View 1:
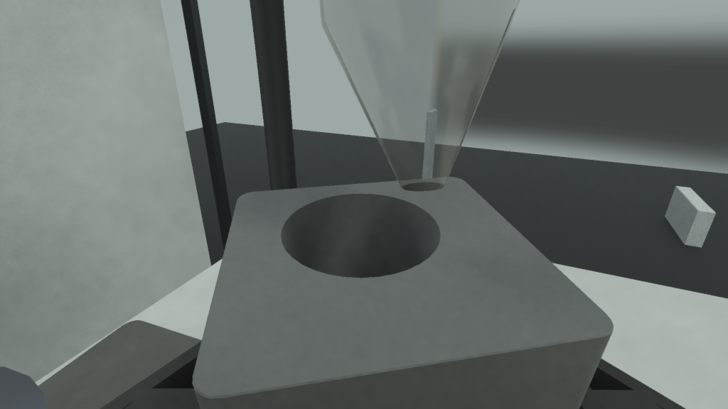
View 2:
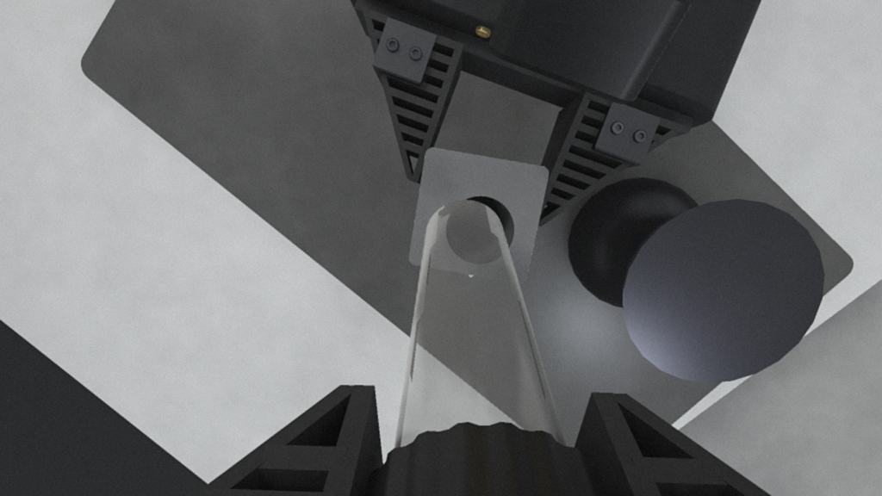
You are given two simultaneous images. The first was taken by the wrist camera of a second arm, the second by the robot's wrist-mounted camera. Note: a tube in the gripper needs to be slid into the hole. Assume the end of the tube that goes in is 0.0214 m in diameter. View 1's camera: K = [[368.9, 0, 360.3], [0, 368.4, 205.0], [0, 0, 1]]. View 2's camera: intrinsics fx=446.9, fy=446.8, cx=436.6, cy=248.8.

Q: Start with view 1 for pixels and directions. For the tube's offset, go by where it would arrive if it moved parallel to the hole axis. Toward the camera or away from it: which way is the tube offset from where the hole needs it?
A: Toward

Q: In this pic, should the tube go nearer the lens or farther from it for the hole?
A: Farther

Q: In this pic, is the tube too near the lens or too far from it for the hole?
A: Too near

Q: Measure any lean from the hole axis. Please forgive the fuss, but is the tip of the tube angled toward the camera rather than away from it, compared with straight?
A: Yes

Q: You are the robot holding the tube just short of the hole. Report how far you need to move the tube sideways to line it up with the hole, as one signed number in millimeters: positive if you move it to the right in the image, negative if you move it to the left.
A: -8.1 mm

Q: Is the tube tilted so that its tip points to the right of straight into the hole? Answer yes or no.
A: yes
